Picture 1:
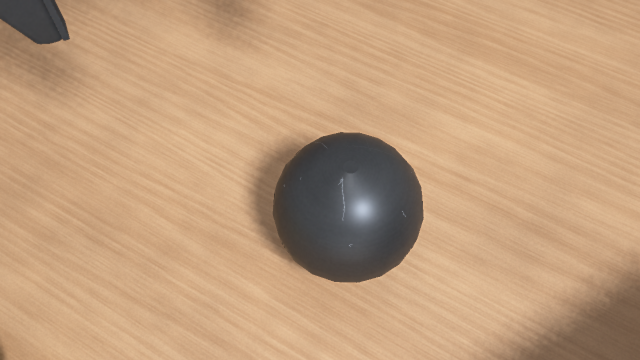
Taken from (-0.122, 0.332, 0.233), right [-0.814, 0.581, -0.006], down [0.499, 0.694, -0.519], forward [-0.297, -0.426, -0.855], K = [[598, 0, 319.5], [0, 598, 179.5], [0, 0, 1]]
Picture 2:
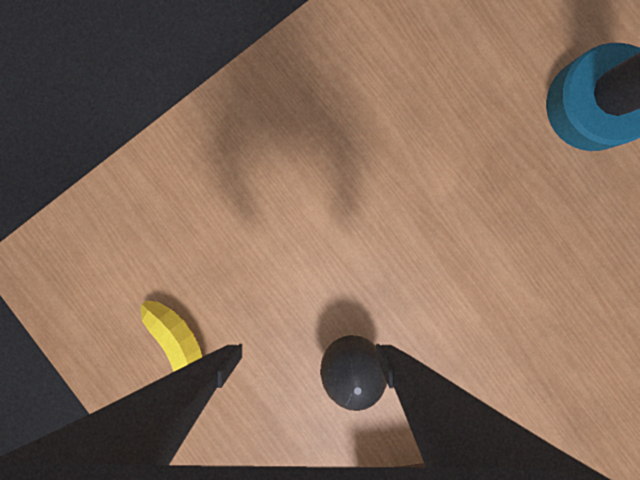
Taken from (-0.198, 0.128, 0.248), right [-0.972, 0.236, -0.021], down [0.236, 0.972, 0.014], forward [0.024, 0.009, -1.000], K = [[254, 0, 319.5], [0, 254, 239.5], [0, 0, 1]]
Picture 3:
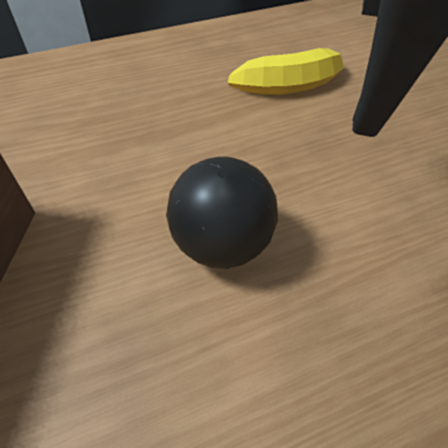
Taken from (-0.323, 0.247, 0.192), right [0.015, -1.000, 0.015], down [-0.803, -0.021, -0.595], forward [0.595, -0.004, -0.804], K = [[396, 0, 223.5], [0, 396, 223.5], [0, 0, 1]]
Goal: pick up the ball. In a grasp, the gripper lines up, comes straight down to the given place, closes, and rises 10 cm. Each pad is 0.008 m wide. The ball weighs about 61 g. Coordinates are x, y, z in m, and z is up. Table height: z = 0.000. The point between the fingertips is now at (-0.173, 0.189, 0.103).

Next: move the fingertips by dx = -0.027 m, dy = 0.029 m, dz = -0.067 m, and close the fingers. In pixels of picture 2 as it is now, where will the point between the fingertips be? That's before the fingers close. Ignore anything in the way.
(353, 341)

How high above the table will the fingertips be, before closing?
0.036 m

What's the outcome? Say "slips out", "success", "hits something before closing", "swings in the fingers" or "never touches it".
slips out

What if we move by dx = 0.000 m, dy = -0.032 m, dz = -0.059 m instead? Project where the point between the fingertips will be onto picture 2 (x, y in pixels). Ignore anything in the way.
(304, 279)

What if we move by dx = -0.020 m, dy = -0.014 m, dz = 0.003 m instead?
(337, 320)

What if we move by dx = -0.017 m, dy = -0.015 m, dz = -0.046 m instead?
(329, 298)

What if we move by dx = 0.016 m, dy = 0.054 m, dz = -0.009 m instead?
(305, 435)

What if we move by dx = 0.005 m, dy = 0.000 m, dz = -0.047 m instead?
(306, 324)

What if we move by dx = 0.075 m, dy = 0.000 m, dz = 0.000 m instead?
(183, 379)

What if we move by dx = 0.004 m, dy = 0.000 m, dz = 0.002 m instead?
(302, 353)

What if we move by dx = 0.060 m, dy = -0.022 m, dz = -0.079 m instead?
(243, 301)
